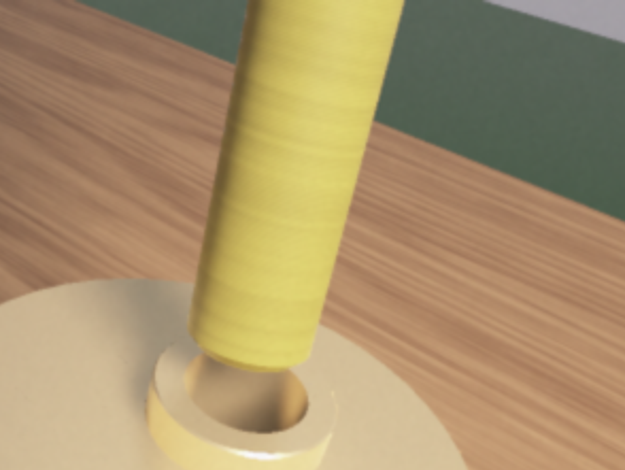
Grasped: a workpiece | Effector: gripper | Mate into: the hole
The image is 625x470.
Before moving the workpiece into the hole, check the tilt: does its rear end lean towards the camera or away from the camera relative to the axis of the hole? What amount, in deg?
13 degrees away

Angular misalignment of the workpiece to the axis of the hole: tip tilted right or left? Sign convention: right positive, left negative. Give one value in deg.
4

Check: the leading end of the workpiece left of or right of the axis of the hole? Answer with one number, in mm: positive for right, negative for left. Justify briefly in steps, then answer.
Tip at (246, 349), hole at (247, 389)
Gap along the axis ≈ 6.9 mm
Pushed straight in, it lands at (236, 382)
Its miss has a component of 12.0 px left
Scale that way ≈ 6.12 px/mm
Offset = 12.0 / 6.12 = 2.0 mm
Final answer: -2.0
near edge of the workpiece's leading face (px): (239, 368)
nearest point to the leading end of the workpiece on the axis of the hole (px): (257, 356)
